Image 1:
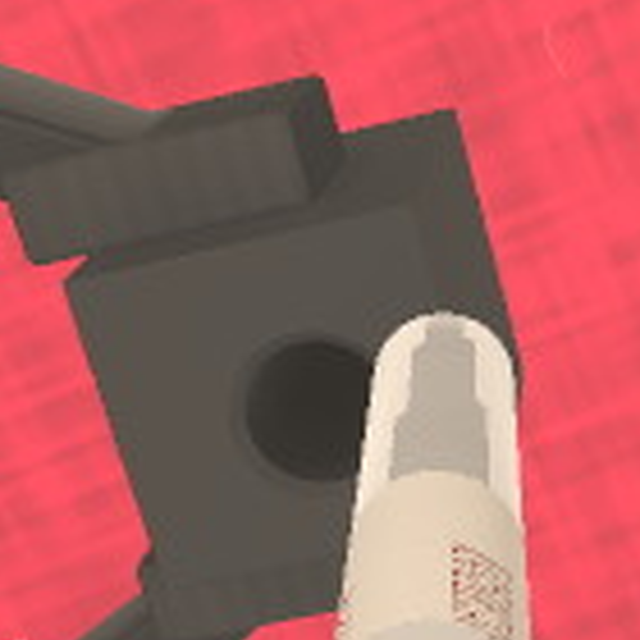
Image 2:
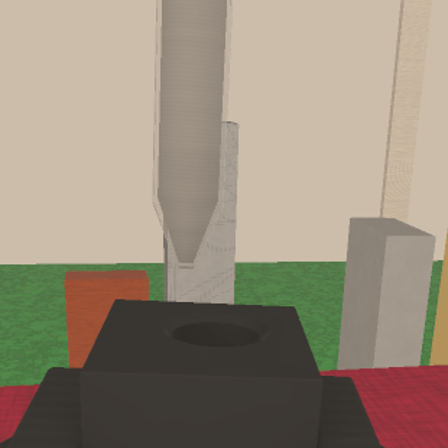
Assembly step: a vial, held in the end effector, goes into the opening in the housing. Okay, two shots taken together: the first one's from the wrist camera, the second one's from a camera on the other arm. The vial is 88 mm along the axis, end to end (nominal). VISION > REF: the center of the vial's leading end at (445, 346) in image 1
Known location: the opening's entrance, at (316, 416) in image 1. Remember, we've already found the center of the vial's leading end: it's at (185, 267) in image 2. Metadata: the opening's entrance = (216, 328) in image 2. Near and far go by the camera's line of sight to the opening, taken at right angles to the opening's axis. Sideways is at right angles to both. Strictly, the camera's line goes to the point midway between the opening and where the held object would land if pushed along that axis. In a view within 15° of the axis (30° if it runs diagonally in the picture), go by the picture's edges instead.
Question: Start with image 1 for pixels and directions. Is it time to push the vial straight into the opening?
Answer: Not yet. Swing the vial's rear end 4° to the left and 2° away from the viewer, pivoting on its tip. Move the vial 7.4 mm to the left and 10.9 mm away from the viewer. Then slide it straight in.
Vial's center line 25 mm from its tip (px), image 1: (441, 449)
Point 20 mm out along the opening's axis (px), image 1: (278, 503)
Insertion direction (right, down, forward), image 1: [0.00, -0.39, 0.92]
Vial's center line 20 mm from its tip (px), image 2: (190, 125)
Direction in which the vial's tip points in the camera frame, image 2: [-0.07, 0.96, 0.27]
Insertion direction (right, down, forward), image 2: [-0.07, 0.94, 0.34]
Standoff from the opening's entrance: 5.1 mm
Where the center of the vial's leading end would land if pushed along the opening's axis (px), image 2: (184, 301)
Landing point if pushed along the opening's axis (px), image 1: (450, 328)
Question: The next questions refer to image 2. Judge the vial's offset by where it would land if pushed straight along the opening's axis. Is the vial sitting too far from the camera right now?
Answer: Yes
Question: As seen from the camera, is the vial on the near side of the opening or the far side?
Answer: far
